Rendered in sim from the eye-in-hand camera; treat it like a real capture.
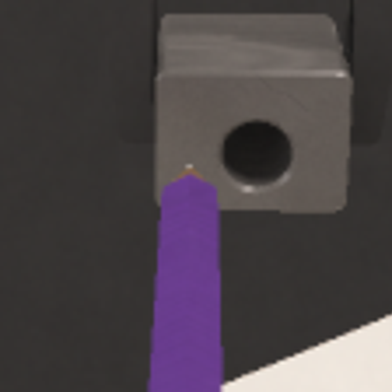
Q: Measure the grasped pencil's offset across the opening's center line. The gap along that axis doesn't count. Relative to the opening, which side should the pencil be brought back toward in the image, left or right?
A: Right
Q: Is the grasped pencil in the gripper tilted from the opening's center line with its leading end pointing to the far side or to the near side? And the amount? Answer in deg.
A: 0°
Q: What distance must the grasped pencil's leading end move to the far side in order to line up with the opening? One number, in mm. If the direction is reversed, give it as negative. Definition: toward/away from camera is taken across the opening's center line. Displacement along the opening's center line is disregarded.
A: 1
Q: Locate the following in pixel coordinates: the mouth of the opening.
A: [257, 156]
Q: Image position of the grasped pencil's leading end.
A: [190, 168]
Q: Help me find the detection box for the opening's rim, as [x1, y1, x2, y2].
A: [221, 123, 292, 188]
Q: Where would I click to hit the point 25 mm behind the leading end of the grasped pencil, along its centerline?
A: [189, 238]
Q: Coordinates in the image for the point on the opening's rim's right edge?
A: [292, 155]
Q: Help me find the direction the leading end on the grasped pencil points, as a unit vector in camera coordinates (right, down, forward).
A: [0.03, -0.45, 0.89]
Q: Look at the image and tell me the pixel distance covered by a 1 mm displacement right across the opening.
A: 5.9
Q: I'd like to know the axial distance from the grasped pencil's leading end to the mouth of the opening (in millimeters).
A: 6
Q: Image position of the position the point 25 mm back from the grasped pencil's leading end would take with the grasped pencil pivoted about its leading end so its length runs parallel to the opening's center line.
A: [189, 238]
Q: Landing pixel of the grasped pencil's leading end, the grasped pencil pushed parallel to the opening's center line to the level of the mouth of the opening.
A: [190, 154]
